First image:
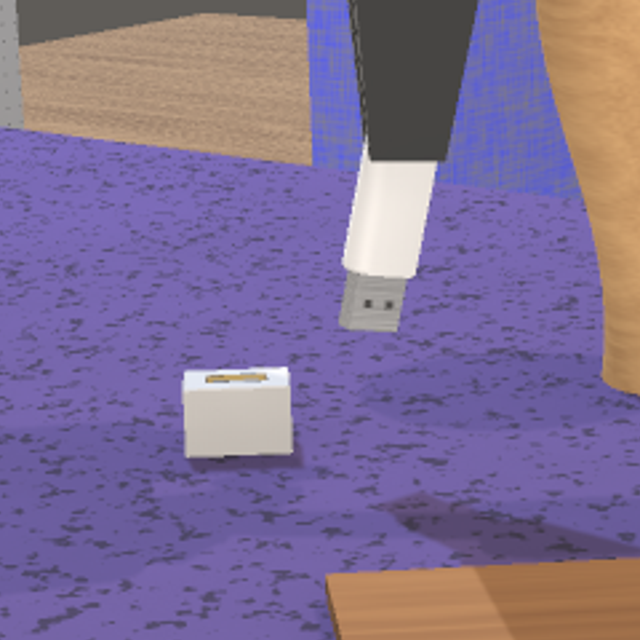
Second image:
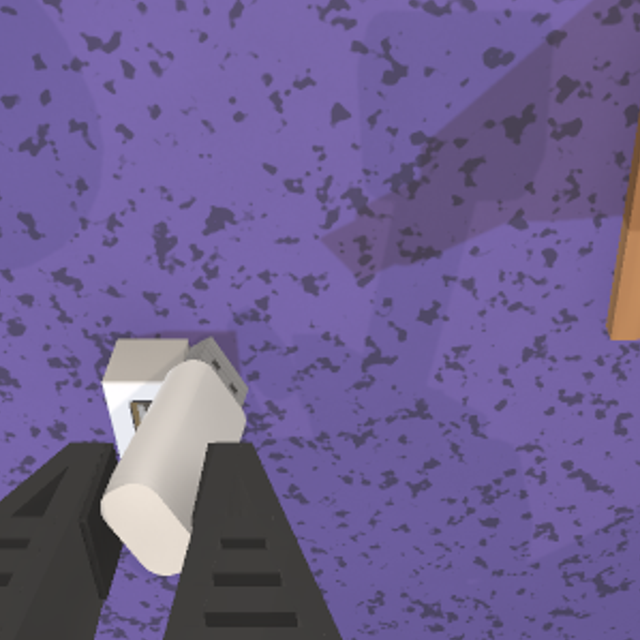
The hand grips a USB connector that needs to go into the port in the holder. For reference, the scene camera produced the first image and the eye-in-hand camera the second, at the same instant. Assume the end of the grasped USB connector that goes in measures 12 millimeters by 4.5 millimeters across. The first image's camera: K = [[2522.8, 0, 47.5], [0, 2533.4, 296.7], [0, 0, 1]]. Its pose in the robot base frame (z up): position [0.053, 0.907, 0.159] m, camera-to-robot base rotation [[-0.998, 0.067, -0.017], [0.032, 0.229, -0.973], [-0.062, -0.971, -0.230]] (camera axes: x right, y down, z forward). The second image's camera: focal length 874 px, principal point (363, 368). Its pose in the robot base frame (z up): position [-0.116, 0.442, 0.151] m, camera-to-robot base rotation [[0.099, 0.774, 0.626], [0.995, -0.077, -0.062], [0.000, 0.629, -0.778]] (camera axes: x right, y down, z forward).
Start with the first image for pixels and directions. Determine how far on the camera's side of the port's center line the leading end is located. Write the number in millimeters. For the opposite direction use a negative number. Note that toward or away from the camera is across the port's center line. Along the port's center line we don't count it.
+19.6

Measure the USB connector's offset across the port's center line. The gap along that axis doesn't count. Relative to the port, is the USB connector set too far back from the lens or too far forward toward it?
Too far forward toward the lens, 19.6 mm.

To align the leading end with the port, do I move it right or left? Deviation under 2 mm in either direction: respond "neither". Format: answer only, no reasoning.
left

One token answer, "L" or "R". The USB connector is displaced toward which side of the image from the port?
R

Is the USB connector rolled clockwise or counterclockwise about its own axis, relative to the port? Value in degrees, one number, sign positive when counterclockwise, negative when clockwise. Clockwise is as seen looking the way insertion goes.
+31

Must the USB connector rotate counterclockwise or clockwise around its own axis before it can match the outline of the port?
clockwise

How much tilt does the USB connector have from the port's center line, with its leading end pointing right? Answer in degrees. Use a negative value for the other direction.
-13

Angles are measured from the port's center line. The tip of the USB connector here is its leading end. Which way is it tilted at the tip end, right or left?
left

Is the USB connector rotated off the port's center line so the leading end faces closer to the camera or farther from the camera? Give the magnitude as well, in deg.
closer, 3 degrees

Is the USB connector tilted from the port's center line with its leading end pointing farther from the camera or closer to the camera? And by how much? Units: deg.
closer, 3 degrees

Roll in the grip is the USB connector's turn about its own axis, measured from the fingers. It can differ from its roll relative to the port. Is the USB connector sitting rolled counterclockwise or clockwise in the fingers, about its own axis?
counterclockwise
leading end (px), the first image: (367, 328)
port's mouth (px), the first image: (236, 378)
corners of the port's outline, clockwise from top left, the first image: (206, 376), (265, 373), (265, 380), (206, 382)
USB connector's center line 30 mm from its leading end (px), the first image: (394, 185)
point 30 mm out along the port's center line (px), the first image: (229, 241)
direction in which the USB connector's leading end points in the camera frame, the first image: [-0.16, 0.97, 0.20]
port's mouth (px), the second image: (147, 424)
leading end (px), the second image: (220, 367)
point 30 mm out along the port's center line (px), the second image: (116, 534)
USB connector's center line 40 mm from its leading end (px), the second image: (164, 496)
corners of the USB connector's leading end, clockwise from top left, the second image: (190, 346), (211, 335), (249, 388), (228, 399)
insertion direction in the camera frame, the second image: [0.00, -0.63, 0.78]
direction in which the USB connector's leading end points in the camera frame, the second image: [0.04, -0.44, 0.90]
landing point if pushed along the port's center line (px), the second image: (230, 319)
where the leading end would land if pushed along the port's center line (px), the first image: (369, 398)

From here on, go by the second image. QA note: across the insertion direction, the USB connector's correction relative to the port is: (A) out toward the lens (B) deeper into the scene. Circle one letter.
B

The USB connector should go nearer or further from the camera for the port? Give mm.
Further, 32.3 mm.

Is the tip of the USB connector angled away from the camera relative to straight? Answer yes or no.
yes

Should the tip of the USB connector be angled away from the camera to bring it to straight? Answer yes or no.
no
